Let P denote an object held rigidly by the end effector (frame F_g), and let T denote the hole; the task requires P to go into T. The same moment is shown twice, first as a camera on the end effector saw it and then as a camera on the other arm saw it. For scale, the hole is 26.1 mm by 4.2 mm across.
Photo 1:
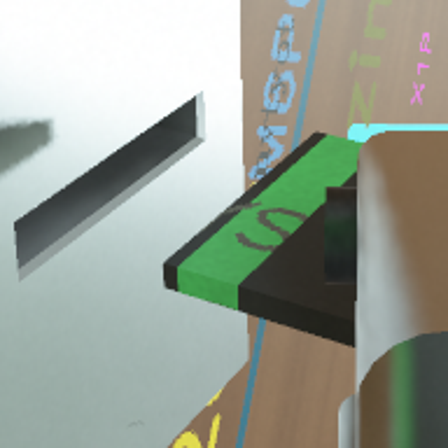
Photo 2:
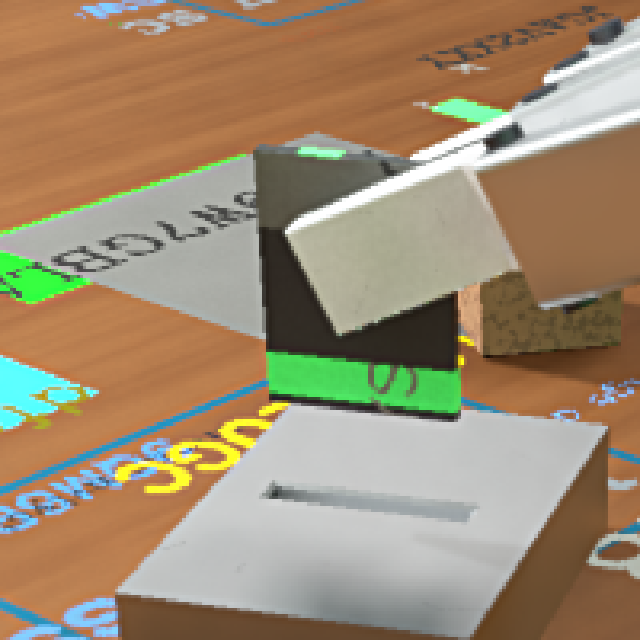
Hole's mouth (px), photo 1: (120, 176)
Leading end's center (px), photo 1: (244, 202)
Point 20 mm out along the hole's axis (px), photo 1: (324, 233)
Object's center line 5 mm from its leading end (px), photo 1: (298, 216)
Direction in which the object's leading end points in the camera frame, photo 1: [-0.88, -0.12, 0.47]
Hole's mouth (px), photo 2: (369, 501)
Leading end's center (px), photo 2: (364, 409)
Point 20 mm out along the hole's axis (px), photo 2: (362, 351)
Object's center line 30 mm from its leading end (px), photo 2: (354, 172)
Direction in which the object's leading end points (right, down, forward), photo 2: [-0.02, 0.86, 0.51]
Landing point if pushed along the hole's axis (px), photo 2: (368, 505)
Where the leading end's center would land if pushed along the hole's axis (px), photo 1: (117, 167)
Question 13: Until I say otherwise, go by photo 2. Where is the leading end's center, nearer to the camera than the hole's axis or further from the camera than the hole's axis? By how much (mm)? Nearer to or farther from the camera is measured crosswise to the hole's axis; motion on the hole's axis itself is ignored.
Nearer, 1 mm
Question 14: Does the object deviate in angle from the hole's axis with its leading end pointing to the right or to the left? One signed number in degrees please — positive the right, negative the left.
0
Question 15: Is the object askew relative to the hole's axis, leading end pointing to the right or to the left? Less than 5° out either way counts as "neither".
neither
